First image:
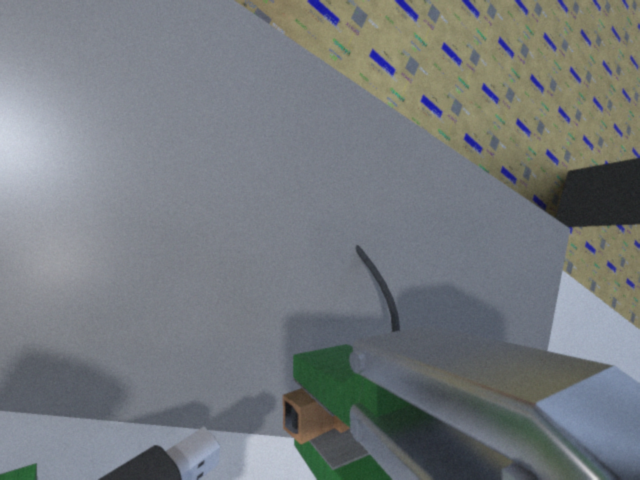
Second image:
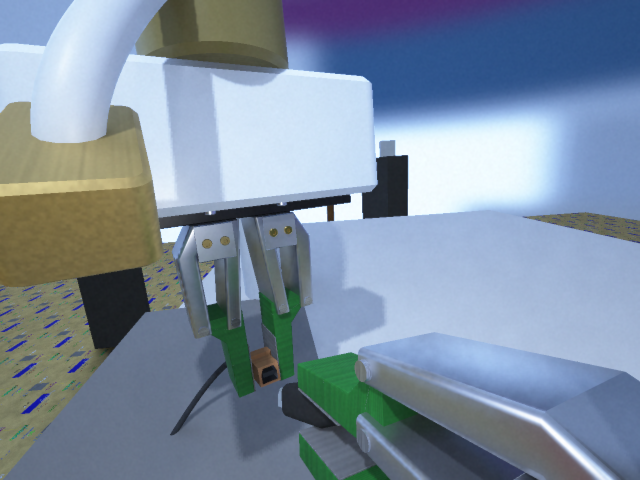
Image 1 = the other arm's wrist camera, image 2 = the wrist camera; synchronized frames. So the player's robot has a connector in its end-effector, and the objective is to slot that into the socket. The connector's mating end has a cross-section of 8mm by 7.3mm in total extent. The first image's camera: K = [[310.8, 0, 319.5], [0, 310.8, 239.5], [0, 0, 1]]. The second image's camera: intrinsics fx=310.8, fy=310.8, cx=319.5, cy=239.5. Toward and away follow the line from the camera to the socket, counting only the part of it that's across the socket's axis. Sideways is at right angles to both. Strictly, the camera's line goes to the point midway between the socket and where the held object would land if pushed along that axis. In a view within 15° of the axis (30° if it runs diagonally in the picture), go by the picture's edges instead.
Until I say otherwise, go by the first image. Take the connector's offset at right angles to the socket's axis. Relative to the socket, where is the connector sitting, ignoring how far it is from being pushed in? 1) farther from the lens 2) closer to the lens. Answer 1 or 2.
1

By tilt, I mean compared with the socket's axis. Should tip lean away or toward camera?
toward

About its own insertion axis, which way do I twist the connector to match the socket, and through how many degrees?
Counterclockwise, through 16 degrees.

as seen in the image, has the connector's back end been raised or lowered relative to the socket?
it's been lowered.

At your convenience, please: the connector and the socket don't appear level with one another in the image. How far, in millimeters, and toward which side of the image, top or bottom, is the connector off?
Toward the top, 1 mm

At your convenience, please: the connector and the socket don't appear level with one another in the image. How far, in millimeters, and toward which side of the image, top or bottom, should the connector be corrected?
Toward the bottom, 1 mm

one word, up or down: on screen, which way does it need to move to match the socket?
down
